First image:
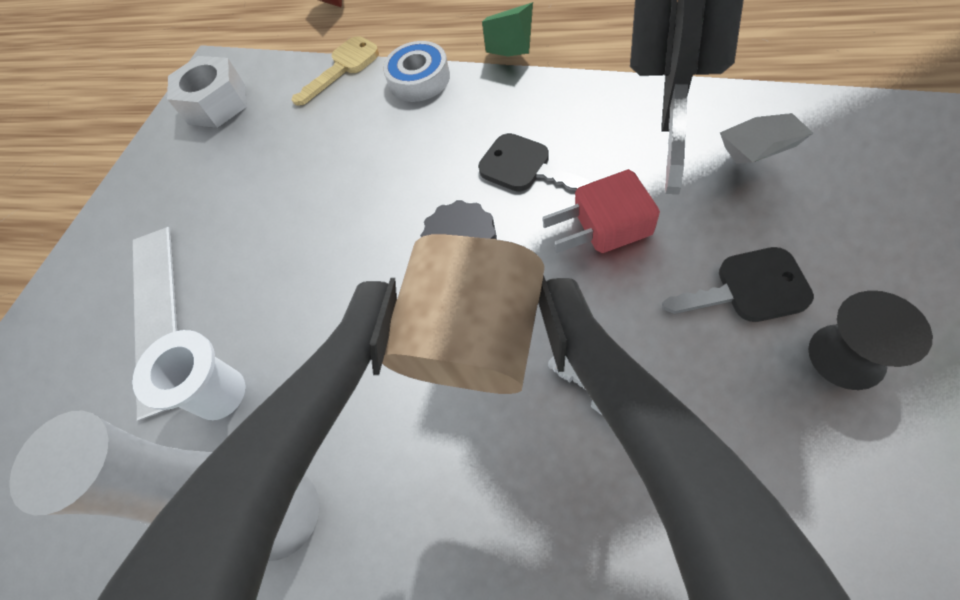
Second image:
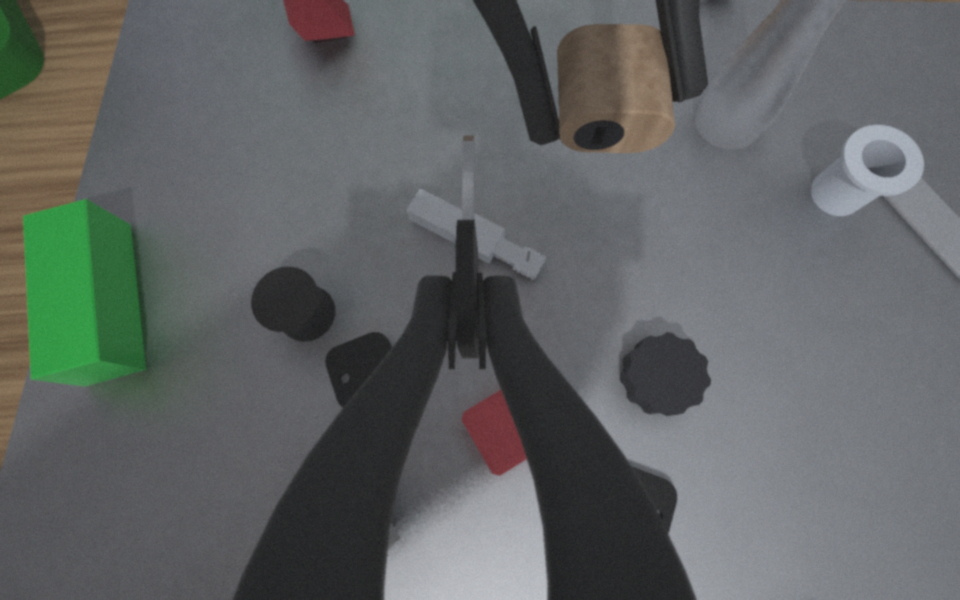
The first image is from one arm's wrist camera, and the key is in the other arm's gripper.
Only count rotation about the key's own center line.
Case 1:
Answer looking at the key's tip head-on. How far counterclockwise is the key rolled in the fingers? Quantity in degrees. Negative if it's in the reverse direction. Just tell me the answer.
-3
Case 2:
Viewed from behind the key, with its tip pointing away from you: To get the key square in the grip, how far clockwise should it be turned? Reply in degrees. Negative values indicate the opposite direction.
3
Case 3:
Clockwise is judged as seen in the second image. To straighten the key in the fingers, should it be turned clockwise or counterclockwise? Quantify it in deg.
3° clockwise
